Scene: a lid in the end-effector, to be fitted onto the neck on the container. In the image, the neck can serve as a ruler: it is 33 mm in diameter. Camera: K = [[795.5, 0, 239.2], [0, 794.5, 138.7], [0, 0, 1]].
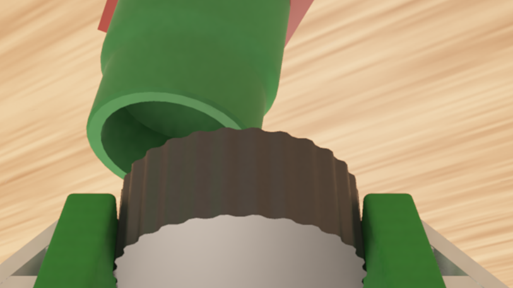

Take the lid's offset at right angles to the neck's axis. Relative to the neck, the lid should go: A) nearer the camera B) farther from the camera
B
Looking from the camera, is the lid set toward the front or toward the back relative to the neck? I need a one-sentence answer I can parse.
It is set toward the front.
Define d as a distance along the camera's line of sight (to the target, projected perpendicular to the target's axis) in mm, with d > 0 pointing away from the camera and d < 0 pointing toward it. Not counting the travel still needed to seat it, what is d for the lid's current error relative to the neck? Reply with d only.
-12
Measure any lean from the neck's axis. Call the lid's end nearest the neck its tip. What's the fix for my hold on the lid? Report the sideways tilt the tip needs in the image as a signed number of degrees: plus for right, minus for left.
8°
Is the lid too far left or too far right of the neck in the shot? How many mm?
Right, 14 mm
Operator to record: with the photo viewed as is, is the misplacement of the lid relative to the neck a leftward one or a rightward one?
Rightward
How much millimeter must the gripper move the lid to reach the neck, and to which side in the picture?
14 mm to the left
